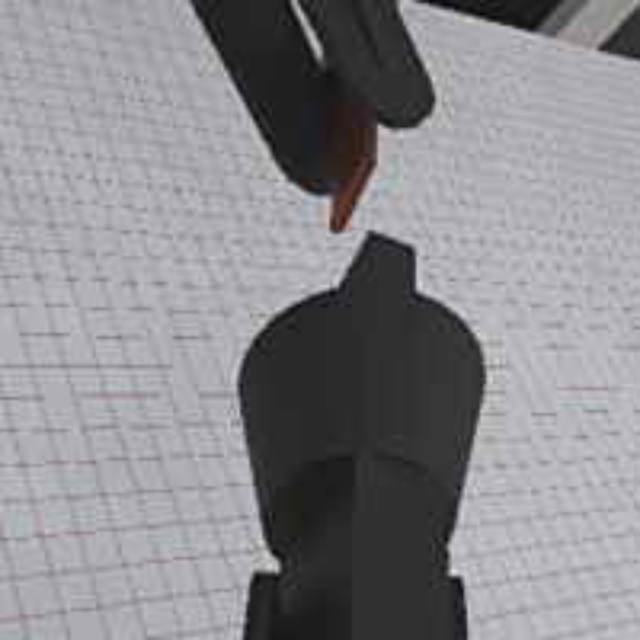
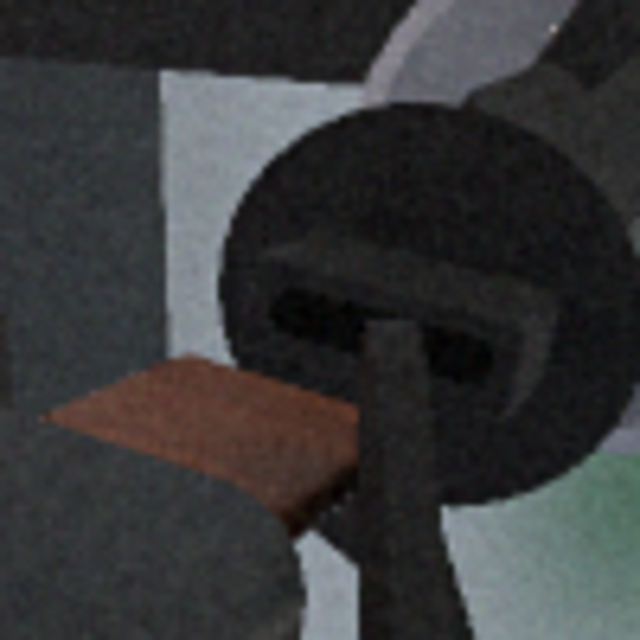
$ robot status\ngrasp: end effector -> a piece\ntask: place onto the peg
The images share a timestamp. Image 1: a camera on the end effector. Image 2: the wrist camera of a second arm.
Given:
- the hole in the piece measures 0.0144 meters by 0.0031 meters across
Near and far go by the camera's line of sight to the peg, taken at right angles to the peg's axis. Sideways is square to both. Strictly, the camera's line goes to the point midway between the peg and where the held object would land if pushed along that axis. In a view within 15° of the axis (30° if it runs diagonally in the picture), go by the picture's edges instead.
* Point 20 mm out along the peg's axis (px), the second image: [361, 360]

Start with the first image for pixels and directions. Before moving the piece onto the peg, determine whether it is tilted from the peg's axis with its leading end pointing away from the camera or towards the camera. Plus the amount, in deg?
Towards, 1 deg

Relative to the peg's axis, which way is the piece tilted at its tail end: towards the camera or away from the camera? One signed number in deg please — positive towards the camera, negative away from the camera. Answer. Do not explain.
-1
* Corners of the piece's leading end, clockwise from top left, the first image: [369, 227], [416, 245], [356, 346], [312, 330]
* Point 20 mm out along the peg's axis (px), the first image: [349, 283]
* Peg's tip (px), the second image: [286, 405]

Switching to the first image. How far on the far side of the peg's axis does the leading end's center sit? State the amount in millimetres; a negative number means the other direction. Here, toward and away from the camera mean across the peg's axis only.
0.0
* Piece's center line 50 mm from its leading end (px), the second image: [493, 259]

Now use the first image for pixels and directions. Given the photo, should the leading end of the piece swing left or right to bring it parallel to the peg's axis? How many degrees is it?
0 deg
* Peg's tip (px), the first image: [352, 196]
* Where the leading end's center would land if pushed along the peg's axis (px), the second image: [303, 380]
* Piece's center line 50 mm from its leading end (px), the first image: [356, 620]
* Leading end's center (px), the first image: [362, 289]

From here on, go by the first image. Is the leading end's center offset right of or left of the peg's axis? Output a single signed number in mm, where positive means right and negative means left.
1.7

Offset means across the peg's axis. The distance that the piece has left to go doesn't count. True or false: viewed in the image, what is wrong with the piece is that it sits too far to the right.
True
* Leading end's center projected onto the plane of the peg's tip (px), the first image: [364, 196]
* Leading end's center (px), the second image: [380, 335]

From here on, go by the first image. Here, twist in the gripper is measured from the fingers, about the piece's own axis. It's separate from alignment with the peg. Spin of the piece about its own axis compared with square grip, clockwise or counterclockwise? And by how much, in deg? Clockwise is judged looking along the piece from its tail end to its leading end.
Clockwise, 23 deg

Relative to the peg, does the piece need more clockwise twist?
No.
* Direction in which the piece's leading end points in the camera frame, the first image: [0.02, -0.63, 0.77]
